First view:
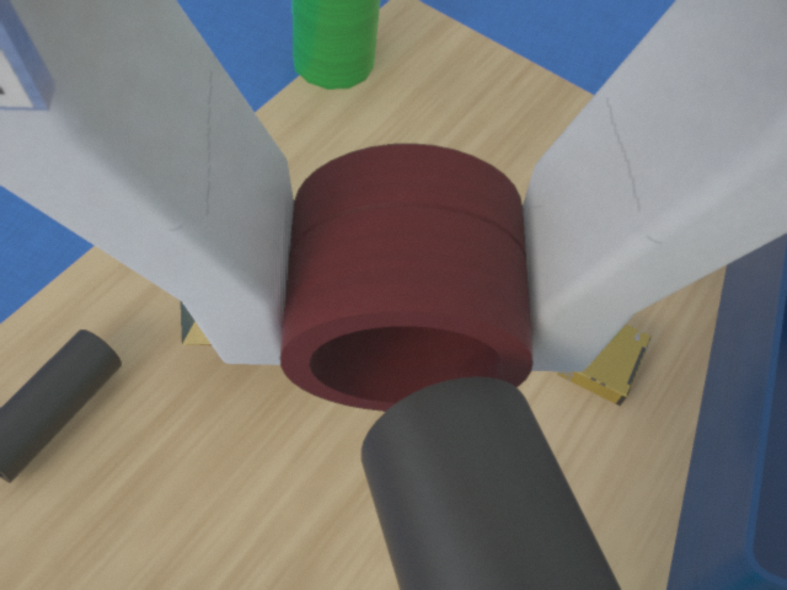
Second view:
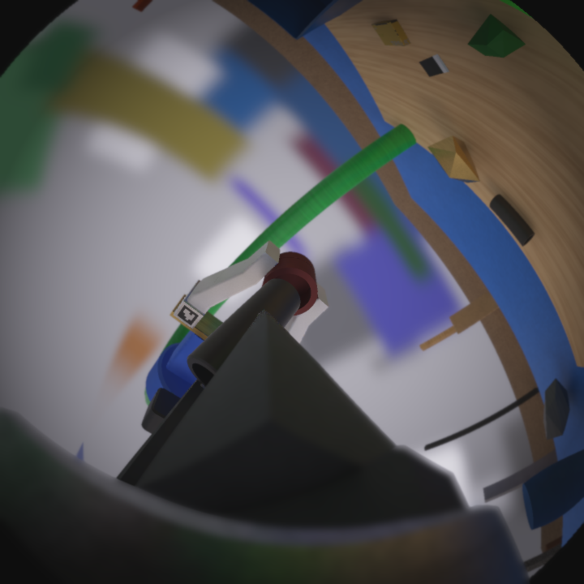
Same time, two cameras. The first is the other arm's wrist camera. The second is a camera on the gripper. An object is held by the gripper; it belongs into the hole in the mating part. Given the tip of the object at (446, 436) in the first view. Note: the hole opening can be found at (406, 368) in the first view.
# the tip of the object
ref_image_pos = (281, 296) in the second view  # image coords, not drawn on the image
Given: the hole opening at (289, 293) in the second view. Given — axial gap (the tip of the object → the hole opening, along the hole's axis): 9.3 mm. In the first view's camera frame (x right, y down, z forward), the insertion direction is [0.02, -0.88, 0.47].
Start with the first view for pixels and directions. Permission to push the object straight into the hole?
No. Tilt the object's tail end 17 degrees left and 17 degrees farther from the camera, pivoting on its tip. Move the object 5.1 mm left. Then push it straight in.
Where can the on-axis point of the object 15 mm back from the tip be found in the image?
(487, 540)
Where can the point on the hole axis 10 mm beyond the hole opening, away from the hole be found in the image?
(405, 441)
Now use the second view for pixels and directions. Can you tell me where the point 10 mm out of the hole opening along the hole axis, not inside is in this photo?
(288, 303)
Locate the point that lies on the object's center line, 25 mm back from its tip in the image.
(256, 324)
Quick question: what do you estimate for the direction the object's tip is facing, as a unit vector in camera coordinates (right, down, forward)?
[0.42, -0.50, 0.75]
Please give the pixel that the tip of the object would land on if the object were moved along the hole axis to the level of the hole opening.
(282, 288)
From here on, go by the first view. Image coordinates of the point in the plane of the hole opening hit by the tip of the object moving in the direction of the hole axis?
(445, 368)
